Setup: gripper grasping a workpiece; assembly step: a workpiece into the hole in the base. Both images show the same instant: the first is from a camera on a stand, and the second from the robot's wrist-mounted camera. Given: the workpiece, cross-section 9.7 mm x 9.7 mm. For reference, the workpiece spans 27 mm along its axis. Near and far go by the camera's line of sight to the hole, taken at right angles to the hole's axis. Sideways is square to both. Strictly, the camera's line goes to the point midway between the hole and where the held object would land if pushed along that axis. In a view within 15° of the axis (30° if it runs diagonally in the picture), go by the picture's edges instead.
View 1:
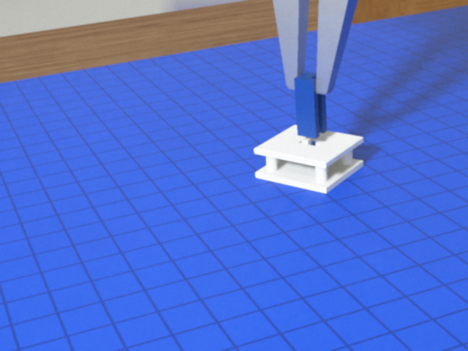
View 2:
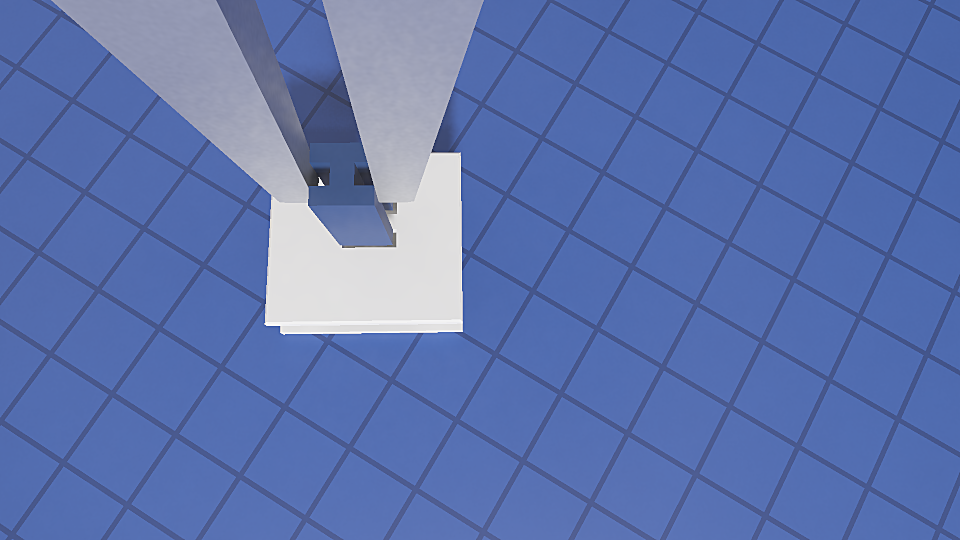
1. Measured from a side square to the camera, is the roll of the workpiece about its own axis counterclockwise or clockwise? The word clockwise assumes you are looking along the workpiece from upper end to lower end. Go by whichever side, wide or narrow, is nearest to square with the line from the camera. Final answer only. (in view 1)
clockwise
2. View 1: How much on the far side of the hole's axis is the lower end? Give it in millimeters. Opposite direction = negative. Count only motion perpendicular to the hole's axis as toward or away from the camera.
-0.8
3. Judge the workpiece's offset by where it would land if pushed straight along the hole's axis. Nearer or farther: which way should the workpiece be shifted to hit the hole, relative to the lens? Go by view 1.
Farther
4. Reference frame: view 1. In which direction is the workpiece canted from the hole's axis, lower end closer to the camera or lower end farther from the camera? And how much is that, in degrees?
2 deg farther
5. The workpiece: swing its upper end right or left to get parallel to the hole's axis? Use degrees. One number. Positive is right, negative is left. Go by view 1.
1
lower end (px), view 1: (312, 133)
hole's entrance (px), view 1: (313, 140)
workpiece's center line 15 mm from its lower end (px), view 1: (310, 101)
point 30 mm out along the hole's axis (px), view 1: (311, 76)
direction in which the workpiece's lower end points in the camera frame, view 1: [0.09, 0.90, 0.43]
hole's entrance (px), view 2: (369, 221)
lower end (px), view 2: (366, 220)
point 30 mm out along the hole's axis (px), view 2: (343, 163)
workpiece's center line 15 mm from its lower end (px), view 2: (354, 197)
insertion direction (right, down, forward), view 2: [-0.03, 0.22, 0.97]
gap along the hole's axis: 4.0 mm
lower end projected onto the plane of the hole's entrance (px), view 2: (369, 226)
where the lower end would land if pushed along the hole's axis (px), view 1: (312, 141)
